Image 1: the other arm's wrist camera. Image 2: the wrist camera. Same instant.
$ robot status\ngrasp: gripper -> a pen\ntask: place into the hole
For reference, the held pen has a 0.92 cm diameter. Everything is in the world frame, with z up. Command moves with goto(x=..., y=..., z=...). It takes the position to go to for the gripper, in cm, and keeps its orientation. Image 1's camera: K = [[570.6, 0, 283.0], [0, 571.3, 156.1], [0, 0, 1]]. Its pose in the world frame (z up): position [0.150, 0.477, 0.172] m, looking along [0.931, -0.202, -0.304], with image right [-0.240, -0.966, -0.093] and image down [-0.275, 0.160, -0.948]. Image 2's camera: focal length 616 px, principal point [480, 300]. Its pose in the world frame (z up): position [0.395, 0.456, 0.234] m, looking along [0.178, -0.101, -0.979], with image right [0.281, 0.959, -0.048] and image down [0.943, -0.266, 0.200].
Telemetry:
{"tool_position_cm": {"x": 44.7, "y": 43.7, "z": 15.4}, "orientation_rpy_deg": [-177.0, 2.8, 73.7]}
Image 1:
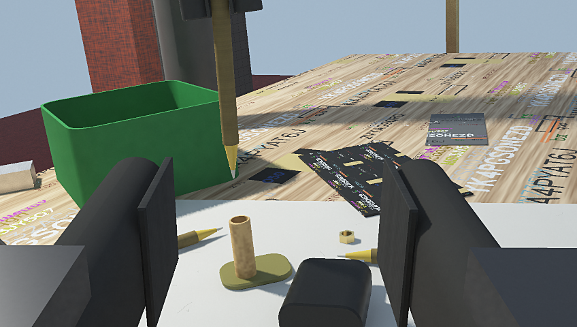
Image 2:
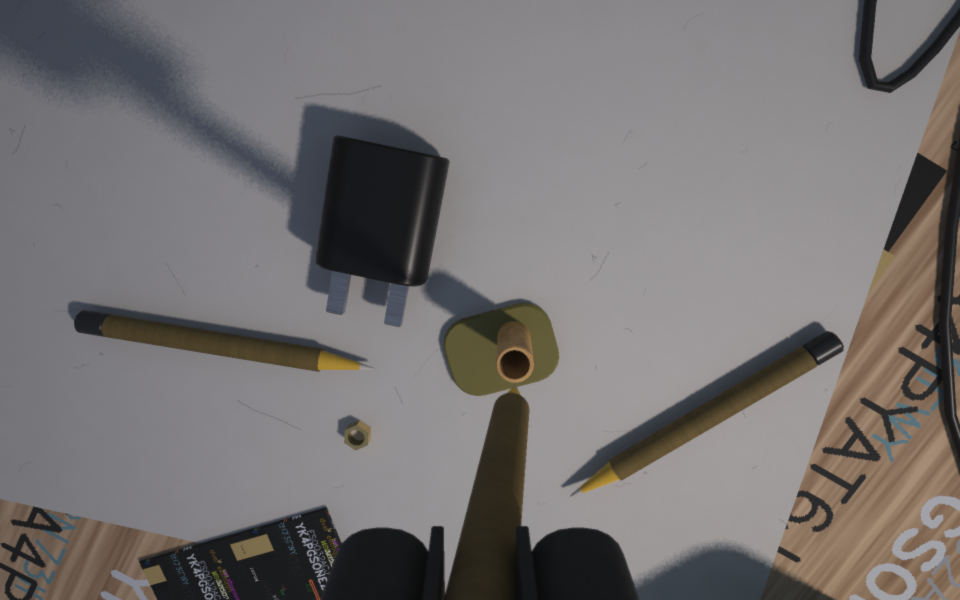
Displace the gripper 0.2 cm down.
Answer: goto(x=44.7, y=43.7, z=15.2)
